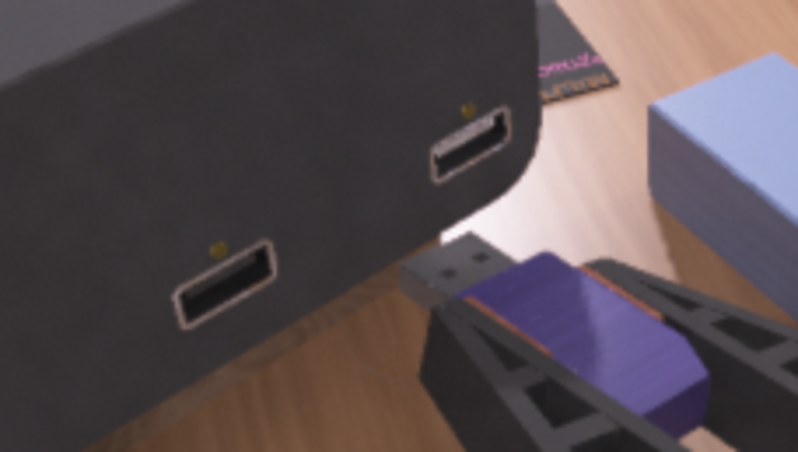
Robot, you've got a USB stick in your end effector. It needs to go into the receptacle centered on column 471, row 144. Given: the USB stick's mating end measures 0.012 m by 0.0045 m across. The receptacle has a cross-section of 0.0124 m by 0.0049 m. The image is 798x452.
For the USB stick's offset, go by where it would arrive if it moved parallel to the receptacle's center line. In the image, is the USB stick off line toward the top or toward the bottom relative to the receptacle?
Toward the bottom

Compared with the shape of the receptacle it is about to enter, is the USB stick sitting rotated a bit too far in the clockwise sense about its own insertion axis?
Yes

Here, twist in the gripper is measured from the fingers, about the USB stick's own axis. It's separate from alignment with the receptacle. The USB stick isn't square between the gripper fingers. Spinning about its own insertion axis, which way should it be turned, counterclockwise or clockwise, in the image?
clockwise

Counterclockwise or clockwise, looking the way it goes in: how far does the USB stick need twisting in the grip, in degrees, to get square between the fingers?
clockwise, 12 degrees
